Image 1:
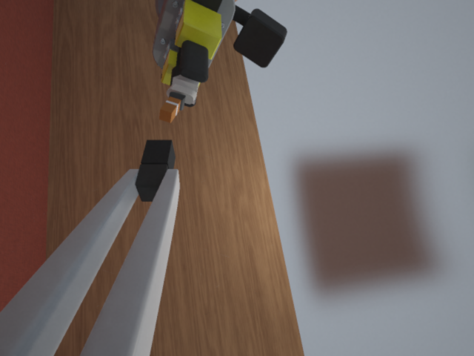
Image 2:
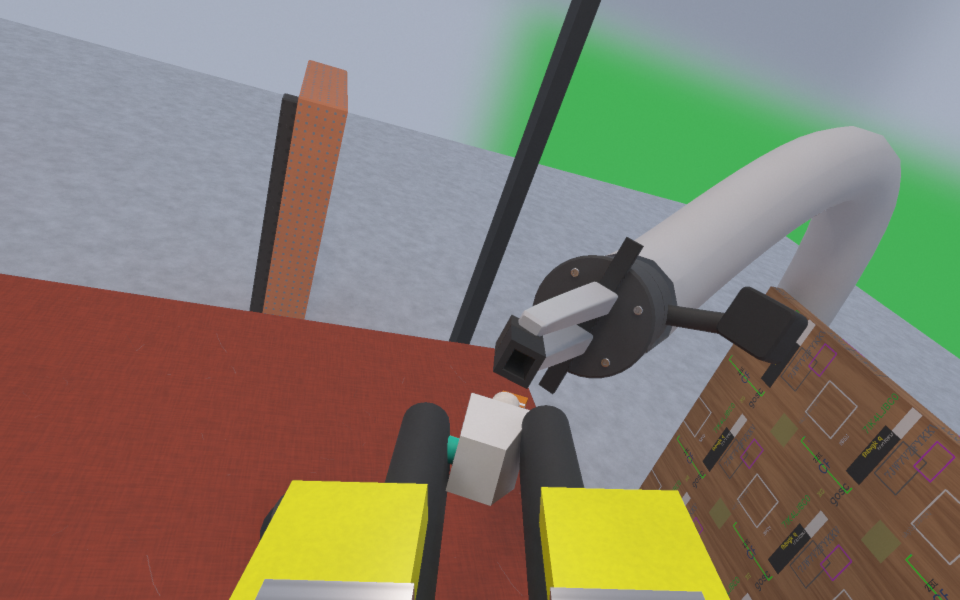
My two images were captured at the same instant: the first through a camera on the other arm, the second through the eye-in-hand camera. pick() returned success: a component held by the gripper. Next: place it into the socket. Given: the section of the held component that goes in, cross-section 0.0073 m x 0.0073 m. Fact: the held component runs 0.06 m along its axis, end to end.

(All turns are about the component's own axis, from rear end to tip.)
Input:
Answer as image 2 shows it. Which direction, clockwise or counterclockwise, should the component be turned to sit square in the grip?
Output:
Counterclockwise
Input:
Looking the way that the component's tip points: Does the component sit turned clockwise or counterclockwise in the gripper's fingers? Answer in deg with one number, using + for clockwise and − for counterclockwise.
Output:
+14
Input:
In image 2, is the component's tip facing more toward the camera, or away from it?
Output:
Away
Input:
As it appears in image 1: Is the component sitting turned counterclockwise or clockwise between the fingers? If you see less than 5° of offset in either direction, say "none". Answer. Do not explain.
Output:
Counterclockwise
